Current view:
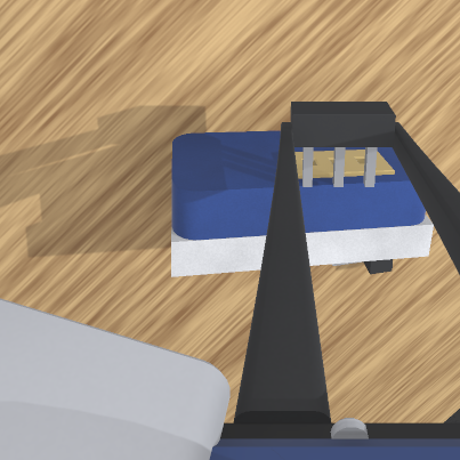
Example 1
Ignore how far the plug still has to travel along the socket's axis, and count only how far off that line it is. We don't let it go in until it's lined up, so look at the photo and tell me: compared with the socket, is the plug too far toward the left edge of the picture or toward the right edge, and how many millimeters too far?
Toward the right edge, 1.2 mm
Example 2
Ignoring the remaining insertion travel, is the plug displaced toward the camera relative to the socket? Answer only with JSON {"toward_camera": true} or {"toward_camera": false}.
{"toward_camera": true}
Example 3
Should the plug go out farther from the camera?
Yes
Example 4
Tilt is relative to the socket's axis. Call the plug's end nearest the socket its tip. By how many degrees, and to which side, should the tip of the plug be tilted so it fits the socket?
2.8° to the left
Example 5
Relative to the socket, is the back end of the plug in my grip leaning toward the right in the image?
No
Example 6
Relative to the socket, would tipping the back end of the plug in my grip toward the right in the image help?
Yes
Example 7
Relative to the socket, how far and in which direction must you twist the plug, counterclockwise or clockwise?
Twist it 10.2° counterclockwise.
